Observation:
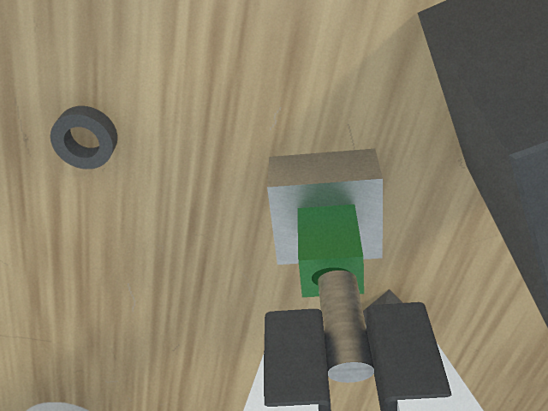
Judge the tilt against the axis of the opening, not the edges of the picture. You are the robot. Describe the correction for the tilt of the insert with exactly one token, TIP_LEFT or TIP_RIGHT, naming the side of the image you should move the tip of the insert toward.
TIP_RIGHT

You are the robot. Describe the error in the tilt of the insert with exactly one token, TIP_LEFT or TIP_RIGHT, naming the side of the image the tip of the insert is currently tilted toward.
TIP_LEFT

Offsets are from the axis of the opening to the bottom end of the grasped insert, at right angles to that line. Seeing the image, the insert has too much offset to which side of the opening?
The right

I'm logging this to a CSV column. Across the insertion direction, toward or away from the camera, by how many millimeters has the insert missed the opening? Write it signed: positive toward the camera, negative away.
2.8

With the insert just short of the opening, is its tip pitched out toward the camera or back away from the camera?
Back away from the camera

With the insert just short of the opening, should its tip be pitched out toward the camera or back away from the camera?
Out toward the camera
